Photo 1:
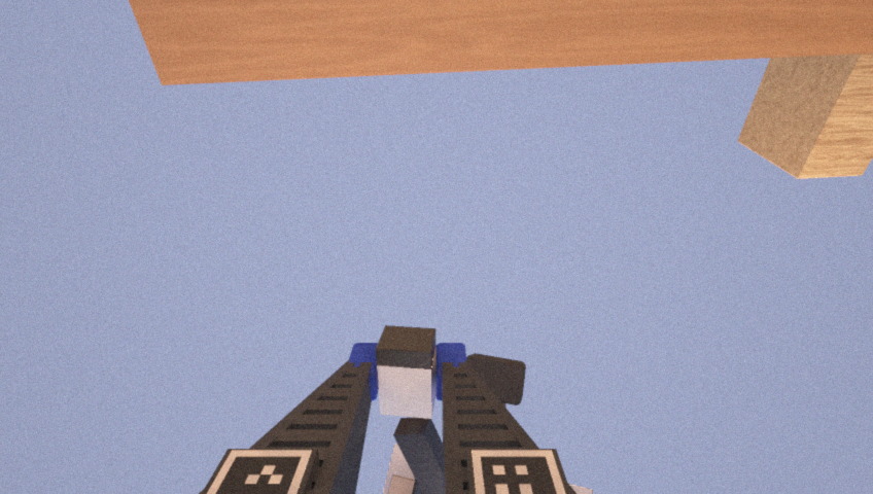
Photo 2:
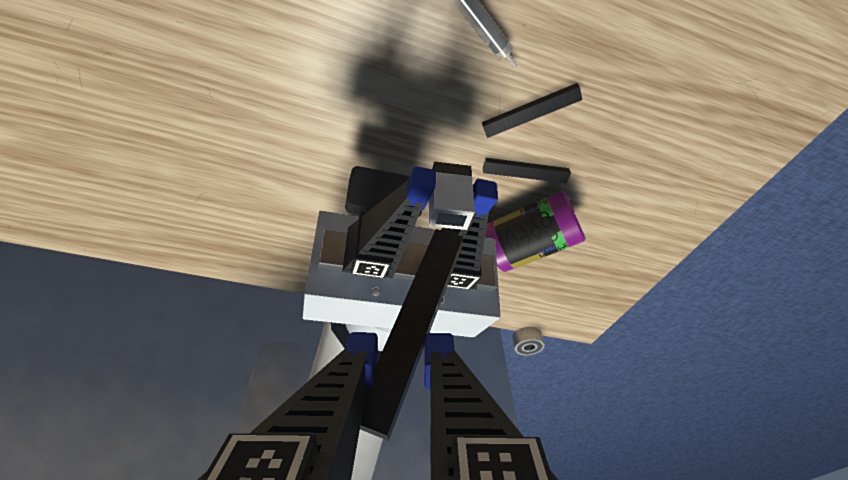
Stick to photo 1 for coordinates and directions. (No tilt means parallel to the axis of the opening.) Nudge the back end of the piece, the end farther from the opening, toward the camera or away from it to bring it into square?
Away from it
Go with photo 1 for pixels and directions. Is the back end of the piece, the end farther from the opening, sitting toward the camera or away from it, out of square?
Toward the camera
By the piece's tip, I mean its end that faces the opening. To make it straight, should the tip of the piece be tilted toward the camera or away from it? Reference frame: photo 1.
The tip should be tilted 4° toward the camera.
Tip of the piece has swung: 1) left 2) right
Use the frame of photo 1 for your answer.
1
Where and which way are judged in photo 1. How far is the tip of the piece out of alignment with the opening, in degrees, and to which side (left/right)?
19 degrees, left
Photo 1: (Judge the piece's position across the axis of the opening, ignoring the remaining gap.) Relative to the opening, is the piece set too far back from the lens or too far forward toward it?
Too far forward toward the lens, 1.5 mm.
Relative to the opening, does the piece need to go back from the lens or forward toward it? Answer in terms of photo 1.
Back from the lens, 1.5 mm.
